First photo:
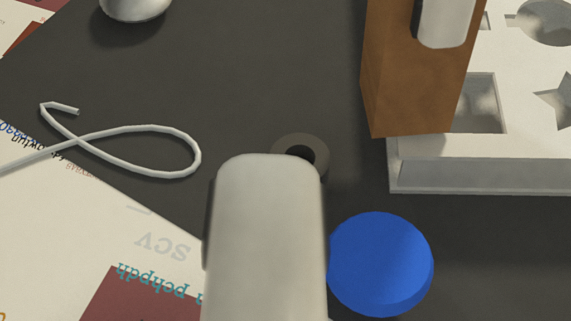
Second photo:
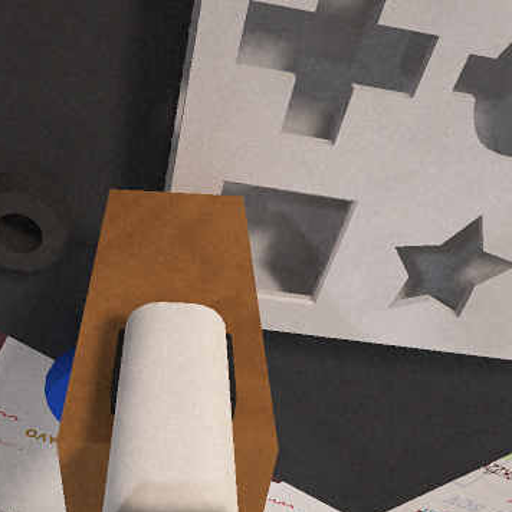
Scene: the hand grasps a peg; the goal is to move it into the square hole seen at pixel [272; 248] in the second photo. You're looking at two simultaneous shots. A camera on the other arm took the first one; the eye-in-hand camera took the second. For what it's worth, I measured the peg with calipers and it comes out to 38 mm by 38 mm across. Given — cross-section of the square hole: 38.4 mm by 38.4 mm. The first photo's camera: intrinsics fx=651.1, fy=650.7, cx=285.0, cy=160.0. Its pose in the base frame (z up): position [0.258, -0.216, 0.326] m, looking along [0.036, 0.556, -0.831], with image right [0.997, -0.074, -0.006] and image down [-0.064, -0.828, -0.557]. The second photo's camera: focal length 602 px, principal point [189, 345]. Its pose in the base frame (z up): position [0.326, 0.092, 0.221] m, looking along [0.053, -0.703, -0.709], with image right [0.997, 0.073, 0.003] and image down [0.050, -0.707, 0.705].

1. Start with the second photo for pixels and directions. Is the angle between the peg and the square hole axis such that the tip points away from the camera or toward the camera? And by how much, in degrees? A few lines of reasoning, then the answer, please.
If it were straight, the peg would be seen about 36° from end-on
It's seen about 32° from end-on
Its back end leans 36 - 32 = 4° toward the camera, so its tip points away from the camera
Answer: Away, 4°

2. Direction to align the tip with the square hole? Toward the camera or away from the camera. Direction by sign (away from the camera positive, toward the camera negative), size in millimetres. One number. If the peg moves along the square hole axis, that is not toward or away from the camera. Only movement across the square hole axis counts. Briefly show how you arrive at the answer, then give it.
The second photo: tip at [174, 249], square hole at [272, 248]
The first photo: tip at [402, 106], square hole at [460, 101]
Let g be the gap along the axis, d the offset away from the second photo's camera, and s the offset to the right in the second photo
s ≈ -29.9 mm
In the second photo it looks -5.1 mm out along the axis: 0.59 g + 0.8 d + 0.11 s = -5.1
In the first photo it looks -10.5 mm out along the axis: 0.66 g - 0.6 d + 0.45 s = -10.5
Solving: g = 1.4 mm, d = -3.3 mm
Answer: 3.3

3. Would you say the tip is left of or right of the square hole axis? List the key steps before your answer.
Tip at [174, 249], square hole at [272, 248]
Gap along the axis ≈ 1.4 mm
Pushed straight in, it lands at [174, 246]
Its miss has a component of 97.5 px left
Scale that way ≈ 3.26 px/mm
Offset = 97.5 / 3.26 = 29.9 mm
Answer: Left

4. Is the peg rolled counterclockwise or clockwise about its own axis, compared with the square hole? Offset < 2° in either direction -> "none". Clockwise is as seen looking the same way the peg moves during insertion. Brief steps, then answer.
Across its tip, its midline runs from [111, 246] to [236, 252]
Matched to the square hole, that would run from [112, 240] to [234, 258]
So it's rolled about 6° counterclockwise
Answer: Counterclockwise
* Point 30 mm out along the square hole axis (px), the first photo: [474, 61]
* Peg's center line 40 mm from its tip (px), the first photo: [414, 46]
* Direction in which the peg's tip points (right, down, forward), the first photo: [0.02, 0.60, 0.80]
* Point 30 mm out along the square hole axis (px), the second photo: [283, 313]
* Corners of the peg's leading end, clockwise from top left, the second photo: [109, 189], [243, 196], [229, 301], [113, 296]
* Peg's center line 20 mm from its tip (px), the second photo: [172, 288]
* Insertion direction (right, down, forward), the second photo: [0.00, -0.71, 0.71]
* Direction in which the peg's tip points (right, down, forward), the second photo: [0.00, -0.66, 0.75]
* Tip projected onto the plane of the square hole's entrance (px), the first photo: [402, 107]
